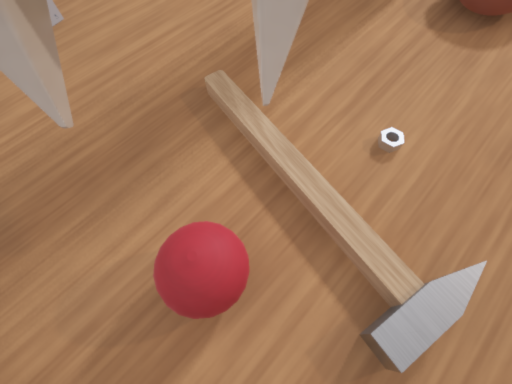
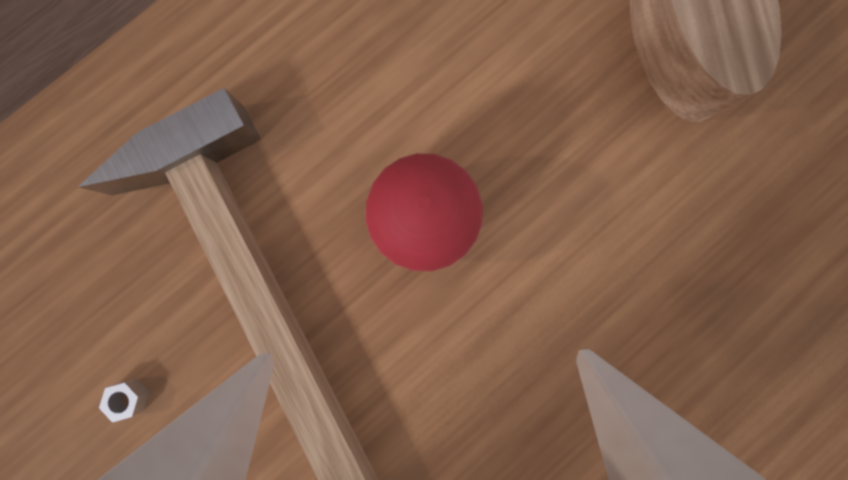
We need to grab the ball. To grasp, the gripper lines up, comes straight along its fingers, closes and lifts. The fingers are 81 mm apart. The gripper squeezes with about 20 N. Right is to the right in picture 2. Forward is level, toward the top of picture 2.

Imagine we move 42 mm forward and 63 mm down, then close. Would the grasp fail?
No.

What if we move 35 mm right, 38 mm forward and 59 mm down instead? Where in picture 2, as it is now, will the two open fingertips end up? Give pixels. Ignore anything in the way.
[411, 234] and [605, 232]

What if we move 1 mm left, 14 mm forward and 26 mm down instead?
[299, 298] and [543, 295]
